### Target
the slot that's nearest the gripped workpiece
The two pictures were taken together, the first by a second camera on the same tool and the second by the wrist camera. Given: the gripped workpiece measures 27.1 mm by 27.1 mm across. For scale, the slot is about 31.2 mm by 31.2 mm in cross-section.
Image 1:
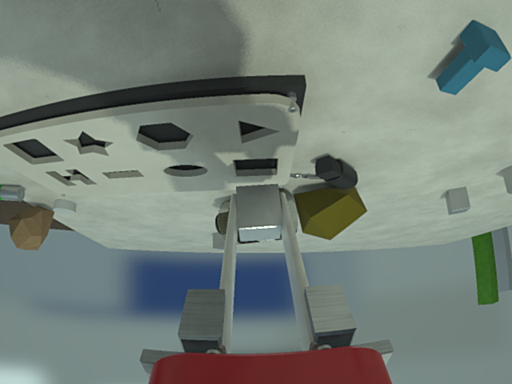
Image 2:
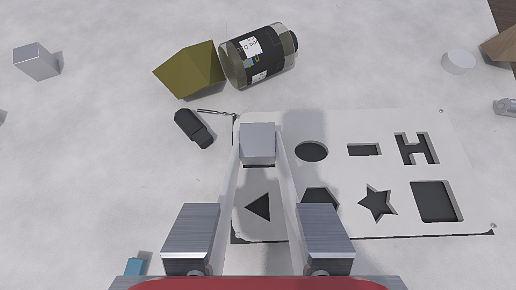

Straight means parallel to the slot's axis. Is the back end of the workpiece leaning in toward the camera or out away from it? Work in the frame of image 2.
toward
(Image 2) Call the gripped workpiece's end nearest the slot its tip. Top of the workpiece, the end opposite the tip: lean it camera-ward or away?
Away
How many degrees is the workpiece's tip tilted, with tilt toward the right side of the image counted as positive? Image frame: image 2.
2°
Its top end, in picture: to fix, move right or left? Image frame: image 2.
right
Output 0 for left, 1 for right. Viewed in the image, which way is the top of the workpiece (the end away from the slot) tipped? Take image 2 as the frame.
0
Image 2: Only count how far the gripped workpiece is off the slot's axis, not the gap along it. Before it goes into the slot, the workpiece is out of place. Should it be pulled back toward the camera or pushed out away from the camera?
Pushed out
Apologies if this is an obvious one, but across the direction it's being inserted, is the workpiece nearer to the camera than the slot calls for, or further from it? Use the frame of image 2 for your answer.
nearer
